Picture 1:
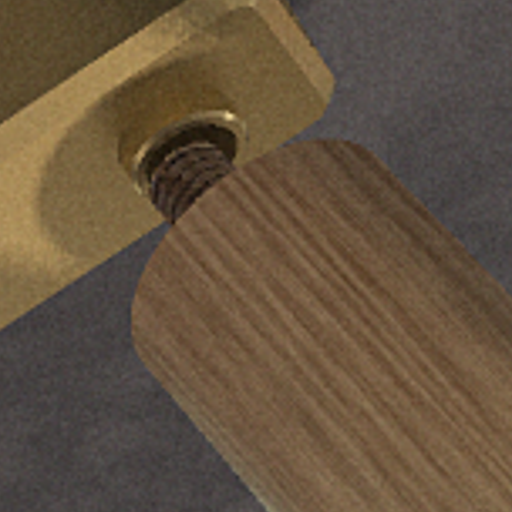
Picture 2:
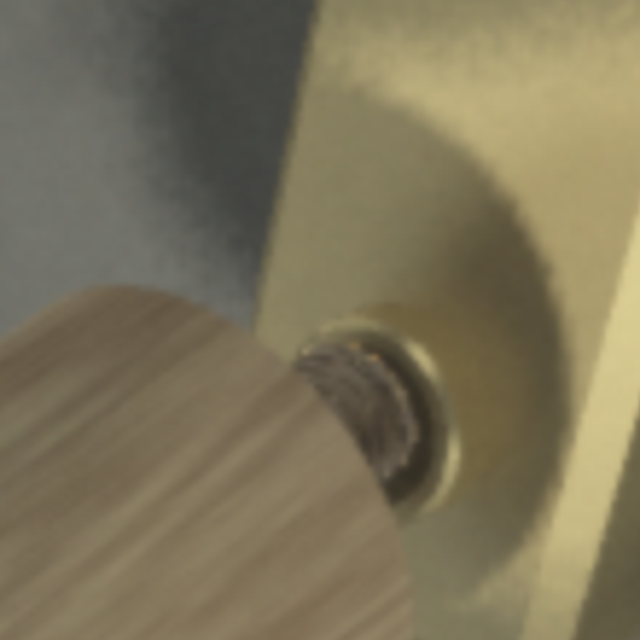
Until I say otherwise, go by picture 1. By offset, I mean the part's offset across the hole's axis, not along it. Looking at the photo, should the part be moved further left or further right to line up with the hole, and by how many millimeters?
Further right, 1.3 mm
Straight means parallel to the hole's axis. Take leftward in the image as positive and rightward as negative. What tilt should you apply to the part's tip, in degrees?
-10.3°
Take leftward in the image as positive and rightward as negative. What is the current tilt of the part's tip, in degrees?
10.3°
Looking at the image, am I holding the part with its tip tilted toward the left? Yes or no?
Yes
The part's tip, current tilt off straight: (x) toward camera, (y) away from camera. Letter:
y
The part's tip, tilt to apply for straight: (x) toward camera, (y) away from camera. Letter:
x
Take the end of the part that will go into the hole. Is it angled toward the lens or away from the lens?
Away from the lens
